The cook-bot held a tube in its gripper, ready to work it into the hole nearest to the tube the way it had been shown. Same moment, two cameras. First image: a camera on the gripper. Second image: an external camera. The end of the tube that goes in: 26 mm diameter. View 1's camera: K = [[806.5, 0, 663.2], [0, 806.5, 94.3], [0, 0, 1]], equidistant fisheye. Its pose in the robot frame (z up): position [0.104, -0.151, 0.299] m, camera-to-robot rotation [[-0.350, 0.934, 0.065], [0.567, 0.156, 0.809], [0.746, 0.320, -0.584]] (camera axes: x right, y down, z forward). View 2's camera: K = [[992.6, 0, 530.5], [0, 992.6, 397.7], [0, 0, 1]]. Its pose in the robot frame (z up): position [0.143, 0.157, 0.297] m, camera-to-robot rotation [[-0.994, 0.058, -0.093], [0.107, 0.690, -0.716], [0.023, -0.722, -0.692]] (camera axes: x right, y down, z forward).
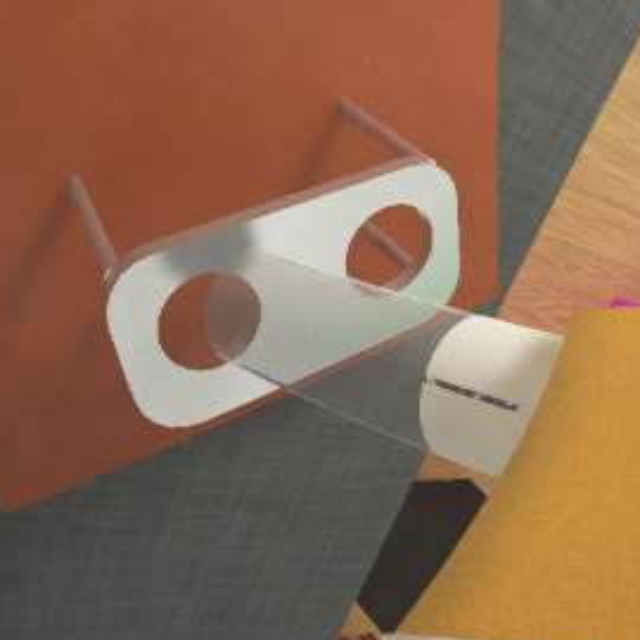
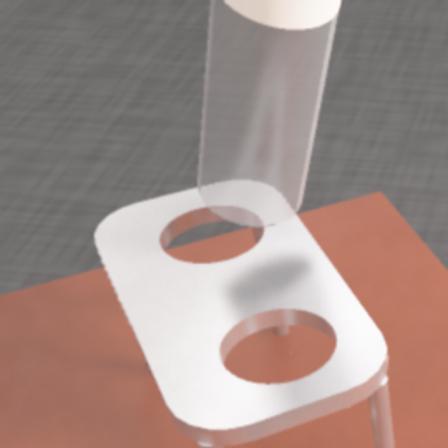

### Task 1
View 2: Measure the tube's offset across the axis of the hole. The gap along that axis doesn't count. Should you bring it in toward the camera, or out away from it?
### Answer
Out away from it
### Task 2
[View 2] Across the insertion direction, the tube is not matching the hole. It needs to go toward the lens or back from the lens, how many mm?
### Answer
Back from the lens, 4.4 mm.
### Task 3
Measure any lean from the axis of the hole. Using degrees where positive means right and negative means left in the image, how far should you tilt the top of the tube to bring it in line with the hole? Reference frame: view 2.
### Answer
-13°
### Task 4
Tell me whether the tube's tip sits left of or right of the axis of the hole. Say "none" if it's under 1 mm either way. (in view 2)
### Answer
Right
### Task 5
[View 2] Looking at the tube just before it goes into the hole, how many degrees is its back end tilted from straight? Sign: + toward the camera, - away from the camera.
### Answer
+16°
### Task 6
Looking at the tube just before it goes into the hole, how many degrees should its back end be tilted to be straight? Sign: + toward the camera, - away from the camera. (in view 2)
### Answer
-16°
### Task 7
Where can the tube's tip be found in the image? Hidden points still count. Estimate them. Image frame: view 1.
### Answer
[248, 306]
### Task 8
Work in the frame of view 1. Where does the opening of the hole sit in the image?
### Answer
[210, 322]
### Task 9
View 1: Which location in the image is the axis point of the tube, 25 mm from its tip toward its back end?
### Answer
[325, 337]
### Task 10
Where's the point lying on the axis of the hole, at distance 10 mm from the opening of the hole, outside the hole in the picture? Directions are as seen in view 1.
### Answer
[225, 346]
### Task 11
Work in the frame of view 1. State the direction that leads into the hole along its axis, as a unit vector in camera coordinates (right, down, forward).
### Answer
[-0.75, -0.32, 0.58]
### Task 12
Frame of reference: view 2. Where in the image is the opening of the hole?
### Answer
[212, 233]
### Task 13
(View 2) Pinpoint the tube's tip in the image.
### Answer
[250, 191]
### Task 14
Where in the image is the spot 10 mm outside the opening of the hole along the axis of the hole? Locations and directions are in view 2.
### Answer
[204, 201]
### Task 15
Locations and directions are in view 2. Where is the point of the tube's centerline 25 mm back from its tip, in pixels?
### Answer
[260, 117]
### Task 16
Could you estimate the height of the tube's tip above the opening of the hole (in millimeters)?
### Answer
13.4
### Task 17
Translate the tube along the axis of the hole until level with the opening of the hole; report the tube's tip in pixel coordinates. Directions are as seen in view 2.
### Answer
[259, 235]
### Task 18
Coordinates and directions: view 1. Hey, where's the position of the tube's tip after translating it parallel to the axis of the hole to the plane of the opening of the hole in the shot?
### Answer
[226, 276]
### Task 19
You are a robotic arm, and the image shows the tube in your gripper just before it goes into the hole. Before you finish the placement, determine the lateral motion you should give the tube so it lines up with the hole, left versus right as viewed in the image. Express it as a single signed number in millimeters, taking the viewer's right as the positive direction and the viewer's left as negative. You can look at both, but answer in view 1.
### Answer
-9.5 mm
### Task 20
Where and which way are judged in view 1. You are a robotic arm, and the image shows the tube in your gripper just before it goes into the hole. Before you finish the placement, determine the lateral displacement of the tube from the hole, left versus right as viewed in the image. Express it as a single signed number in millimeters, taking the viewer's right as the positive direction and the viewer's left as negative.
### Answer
+9.5 mm
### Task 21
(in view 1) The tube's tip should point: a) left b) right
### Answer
b
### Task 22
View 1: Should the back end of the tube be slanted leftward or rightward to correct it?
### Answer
It should be slanted leftward.
